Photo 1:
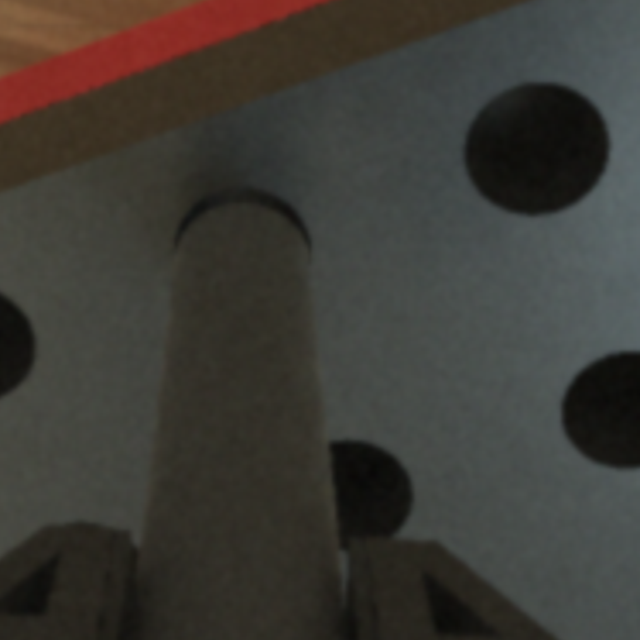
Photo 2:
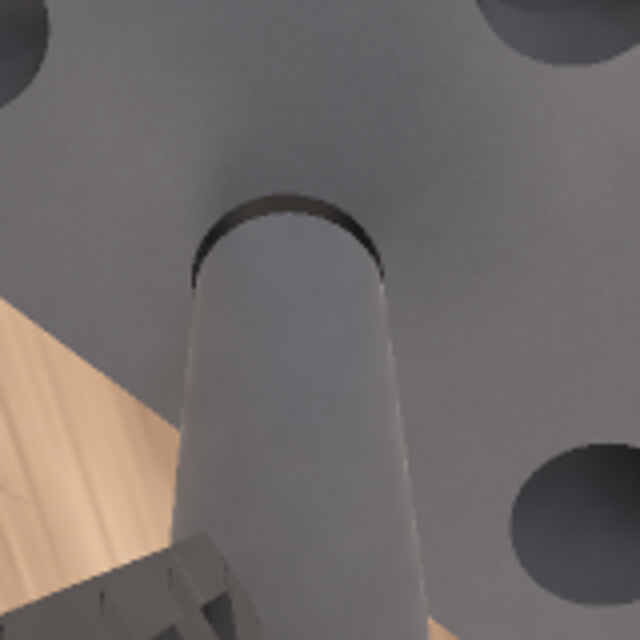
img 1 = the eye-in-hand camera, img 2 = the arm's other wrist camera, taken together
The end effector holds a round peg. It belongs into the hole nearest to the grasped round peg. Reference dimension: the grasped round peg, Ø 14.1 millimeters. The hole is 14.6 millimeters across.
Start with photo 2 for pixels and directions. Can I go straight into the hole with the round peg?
Yes. It's lined up and straight, so slide it straight in.
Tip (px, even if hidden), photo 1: (242, 257)
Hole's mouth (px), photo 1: (242, 250)
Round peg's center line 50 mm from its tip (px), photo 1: (238, 620)
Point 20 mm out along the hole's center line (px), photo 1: (241, 355)
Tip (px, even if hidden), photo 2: (288, 289)
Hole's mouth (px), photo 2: (287, 283)
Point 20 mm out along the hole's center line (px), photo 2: (289, 422)
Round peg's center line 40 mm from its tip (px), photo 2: (294, 634)
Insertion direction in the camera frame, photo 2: [0.07, -0.27, 0.96]
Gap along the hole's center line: 1.3 mm
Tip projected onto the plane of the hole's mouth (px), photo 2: (288, 282)
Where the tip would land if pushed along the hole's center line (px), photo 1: (242, 252)
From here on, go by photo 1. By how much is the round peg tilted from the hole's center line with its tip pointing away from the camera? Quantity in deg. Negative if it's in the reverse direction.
0.0
